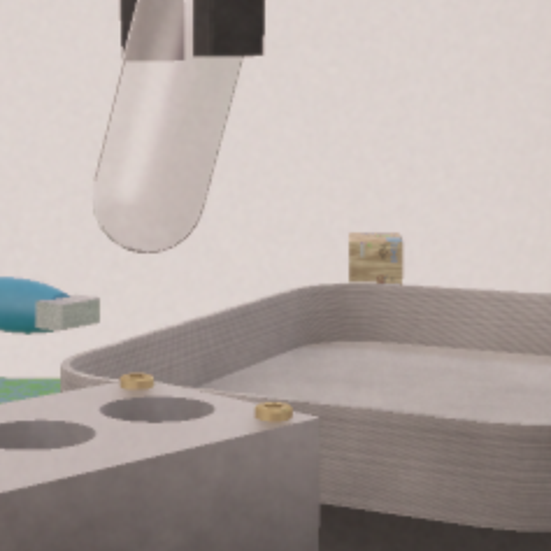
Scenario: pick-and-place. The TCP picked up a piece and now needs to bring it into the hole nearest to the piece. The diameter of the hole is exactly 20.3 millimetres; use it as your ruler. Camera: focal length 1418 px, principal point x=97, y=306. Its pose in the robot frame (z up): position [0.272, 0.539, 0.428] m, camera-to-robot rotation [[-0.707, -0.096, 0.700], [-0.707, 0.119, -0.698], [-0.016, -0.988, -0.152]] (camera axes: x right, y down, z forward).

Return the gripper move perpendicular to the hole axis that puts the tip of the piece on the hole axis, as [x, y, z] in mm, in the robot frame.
[-5.0, 0.0, 0.0]
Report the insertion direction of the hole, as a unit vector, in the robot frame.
[0.00, 0.00, -1.00]
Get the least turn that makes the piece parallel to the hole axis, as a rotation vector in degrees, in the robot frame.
[-9, 12, 0]
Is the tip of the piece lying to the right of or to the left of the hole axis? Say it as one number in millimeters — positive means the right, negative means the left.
-3.7
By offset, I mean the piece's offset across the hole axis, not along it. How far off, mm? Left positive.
3.7 mm
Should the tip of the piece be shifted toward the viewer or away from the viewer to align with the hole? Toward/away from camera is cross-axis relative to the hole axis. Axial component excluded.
toward
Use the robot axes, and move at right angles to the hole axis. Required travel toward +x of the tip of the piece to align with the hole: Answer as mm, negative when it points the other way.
-5.0
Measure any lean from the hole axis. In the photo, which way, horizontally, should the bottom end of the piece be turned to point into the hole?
Right
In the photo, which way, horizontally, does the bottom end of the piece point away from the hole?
Left
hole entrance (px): x=157, y=409
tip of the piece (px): x=134, y=250
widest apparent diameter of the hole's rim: 116 px
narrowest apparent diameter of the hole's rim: 26 px
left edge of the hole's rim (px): x=98, y=409
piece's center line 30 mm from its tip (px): x=177, y=80
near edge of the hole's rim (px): x=157, y=422
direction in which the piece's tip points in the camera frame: [-0.24, 0.95, 0.19]
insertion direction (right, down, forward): [0.02, 0.99, 0.15]
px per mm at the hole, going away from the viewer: 1.3
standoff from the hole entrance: 27.4 mm
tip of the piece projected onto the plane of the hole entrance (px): x=136, y=404
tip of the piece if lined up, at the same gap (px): x=155, y=252
